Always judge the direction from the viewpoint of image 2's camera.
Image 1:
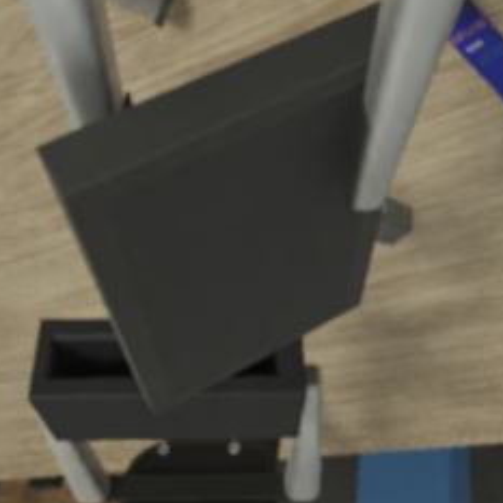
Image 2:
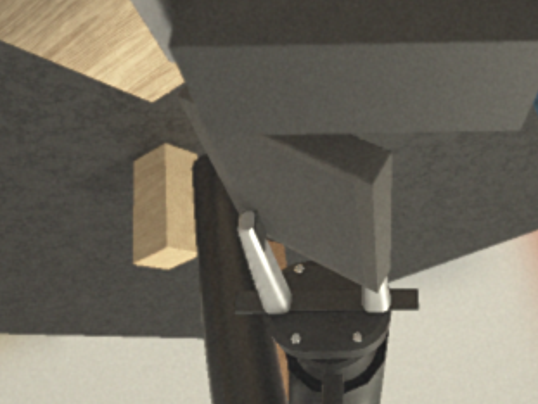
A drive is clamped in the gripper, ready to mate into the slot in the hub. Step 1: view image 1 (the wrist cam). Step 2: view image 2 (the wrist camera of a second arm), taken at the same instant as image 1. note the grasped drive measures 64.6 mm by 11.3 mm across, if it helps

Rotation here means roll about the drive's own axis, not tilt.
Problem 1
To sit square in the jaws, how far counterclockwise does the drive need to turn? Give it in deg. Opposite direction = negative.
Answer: 29
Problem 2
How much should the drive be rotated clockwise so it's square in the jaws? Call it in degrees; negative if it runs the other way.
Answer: -29
